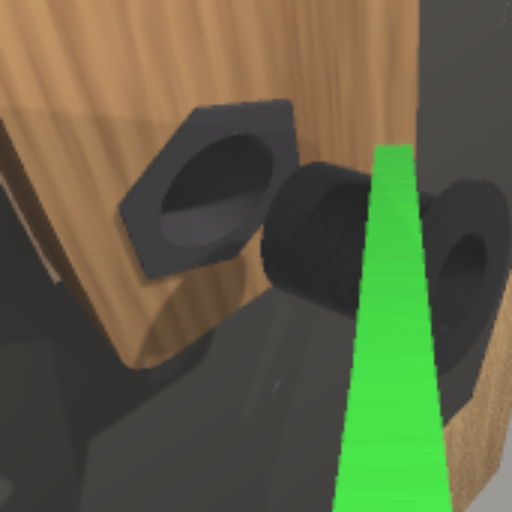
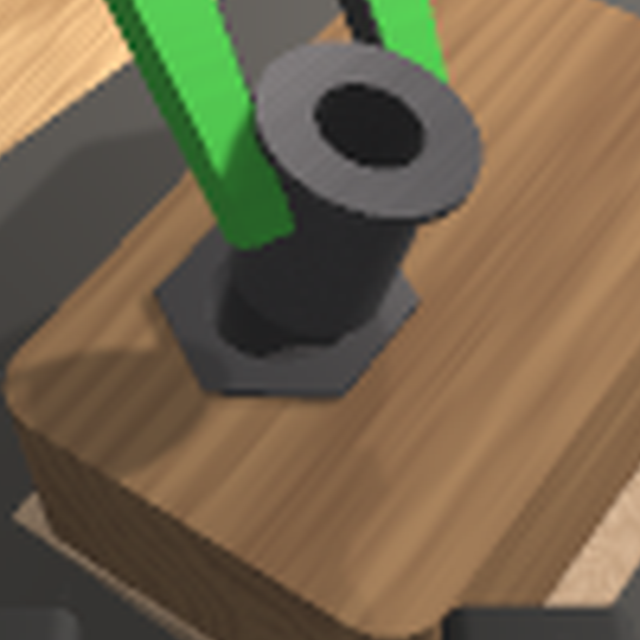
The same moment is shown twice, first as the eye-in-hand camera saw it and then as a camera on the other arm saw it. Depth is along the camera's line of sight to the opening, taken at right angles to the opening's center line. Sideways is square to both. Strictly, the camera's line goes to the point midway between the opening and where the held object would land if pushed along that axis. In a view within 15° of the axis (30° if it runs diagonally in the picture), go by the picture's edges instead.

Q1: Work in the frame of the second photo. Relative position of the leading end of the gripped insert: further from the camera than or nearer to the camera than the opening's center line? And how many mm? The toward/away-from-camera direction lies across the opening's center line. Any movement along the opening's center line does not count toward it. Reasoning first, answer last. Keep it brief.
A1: The second photo: leading end at (307, 270), opening at (285, 294)
The first photo: leading end at (307, 228), opening at (218, 192)
Let g be the gap along the axis, d the offset away from the second photo's camera, and s the offset to the right in the second photo
s ≈ 3.5 mm
In the second photo it looks 2.8 mm out along the axis: 0.61 g + 0.79 d - 0.01 s = 2.8
In the first photo it looks 14.0 mm out along the axis: 0.81 g - 0.54 d - 0.24 s = 14.0
Solving: g = 13.7 mm, d = -7.0 mm
So: nearer, 7.0 mm

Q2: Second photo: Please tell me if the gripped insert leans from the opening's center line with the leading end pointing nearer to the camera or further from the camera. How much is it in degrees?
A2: 0 degrees

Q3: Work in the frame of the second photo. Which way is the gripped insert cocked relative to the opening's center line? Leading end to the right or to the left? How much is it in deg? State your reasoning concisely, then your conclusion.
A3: Leading end at (307, 270)
20 mm back along its center line: (350, 170)
If it were straight, that would be at (293, 172)
The difference has a component of 57.0 px to the right
At about 7.89 px/mm, that's 57.0 / 7.89 = 7.2 mm
Its rear end leans asin(7.2 / 20) = 21° that way, so its leading end points to the left
So: left, 21 degrees

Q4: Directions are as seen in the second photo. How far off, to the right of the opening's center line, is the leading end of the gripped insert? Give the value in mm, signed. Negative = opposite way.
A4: +3.5
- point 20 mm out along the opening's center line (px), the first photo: (294, 269)
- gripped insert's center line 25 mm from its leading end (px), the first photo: (440, 274)
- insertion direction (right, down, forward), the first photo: [-0.67, -0.58, 0.46]
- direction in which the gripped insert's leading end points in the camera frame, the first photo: [-0.82, -0.25, 0.51]
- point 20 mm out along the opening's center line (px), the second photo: (271, 203)
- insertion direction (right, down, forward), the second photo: [0.11, 0.71, 0.70]
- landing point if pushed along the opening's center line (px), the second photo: (316, 331)
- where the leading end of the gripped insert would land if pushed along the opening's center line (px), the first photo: (256, 179)

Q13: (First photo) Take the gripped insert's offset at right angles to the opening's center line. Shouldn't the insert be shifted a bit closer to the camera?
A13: Yes
